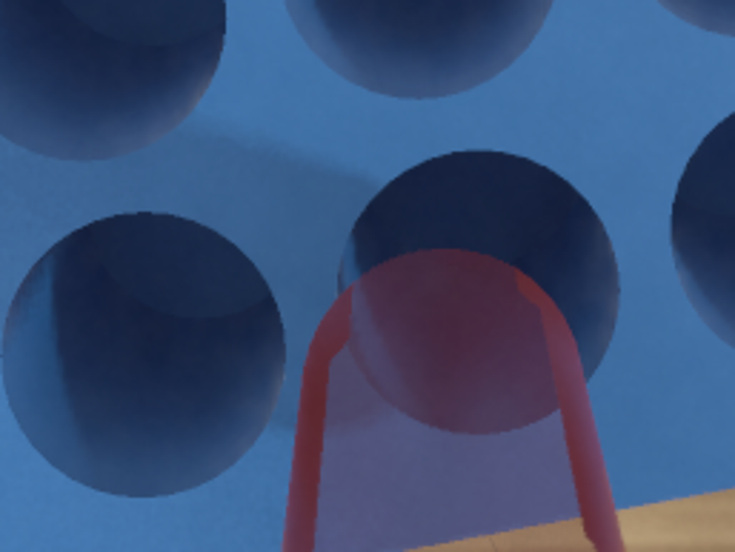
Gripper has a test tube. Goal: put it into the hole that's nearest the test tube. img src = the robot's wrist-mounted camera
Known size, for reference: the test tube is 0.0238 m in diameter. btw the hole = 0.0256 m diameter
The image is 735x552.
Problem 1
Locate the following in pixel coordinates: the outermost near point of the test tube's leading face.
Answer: (440, 258)

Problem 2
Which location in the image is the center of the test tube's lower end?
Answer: (442, 386)

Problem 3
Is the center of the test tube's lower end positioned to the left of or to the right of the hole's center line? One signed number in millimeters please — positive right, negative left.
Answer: -3.3

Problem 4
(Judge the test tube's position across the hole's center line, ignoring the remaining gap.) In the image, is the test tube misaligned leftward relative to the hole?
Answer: Yes

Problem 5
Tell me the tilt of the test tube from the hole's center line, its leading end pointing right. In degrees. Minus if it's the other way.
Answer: -1.6

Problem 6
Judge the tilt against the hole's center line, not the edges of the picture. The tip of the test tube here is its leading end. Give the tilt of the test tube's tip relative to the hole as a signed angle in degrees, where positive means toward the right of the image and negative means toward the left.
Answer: -1.6°

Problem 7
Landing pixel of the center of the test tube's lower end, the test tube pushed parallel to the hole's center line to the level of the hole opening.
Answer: (442, 338)

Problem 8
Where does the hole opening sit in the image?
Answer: (478, 292)

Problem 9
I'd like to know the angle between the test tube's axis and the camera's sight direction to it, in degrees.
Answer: 23.1°

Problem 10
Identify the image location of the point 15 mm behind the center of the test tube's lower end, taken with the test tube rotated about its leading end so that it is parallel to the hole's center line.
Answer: (441, 475)

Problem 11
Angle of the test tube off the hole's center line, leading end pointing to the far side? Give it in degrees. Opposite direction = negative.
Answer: 1.3

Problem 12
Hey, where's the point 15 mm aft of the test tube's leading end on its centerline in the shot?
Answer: (447, 471)

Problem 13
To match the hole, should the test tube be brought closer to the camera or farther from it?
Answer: Closer

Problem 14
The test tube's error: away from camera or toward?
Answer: Away from the camera.

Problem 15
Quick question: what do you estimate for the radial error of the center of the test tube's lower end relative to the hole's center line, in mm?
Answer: 5.2 mm
